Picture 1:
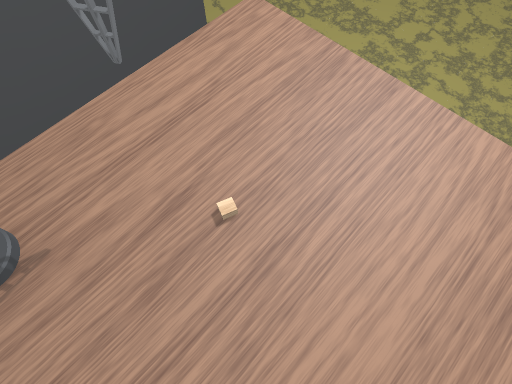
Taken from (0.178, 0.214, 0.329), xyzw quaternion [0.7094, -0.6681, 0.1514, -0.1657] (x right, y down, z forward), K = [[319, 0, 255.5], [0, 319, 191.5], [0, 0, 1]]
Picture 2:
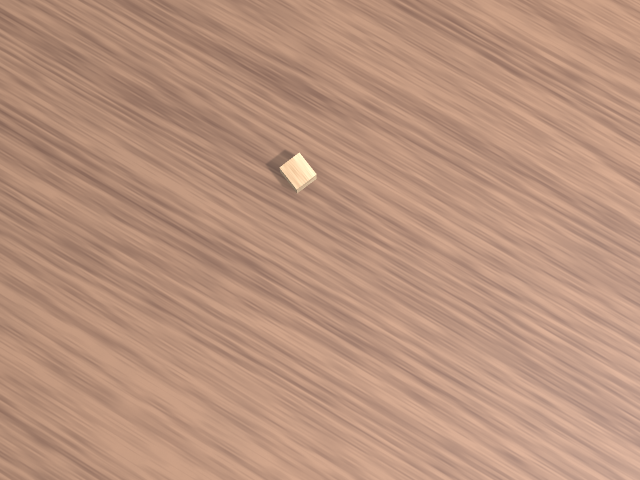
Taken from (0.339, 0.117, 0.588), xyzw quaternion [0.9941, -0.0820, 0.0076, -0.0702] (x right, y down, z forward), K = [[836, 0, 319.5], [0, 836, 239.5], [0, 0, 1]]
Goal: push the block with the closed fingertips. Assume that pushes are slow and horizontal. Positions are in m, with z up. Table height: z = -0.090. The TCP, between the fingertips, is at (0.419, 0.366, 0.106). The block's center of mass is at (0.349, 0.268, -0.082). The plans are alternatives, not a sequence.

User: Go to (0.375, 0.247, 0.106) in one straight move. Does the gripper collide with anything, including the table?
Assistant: No.

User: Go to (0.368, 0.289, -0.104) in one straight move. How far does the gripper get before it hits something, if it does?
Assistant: About 0.214 m

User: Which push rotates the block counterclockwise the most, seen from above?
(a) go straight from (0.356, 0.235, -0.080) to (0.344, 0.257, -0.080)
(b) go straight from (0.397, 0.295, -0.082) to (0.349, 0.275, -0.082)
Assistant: (b)

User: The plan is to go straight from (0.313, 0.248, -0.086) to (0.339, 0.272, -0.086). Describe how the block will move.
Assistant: It slides, and turns clockwise by about 30° (seen from above).

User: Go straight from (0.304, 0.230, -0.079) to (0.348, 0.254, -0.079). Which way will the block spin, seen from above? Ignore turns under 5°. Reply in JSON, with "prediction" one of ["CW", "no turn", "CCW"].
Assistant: {"prediction": "CCW"}

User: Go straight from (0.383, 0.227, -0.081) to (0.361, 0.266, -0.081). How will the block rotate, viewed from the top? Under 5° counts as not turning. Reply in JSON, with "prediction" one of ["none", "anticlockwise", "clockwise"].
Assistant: {"prediction": "anticlockwise"}

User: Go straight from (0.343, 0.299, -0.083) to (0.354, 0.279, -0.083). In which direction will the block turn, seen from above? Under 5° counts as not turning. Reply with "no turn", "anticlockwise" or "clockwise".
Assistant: clockwise

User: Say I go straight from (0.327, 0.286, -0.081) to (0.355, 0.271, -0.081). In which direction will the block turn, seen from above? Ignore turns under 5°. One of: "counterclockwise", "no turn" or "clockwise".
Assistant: clockwise

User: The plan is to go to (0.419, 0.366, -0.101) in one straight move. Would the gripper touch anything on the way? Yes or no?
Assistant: Yes
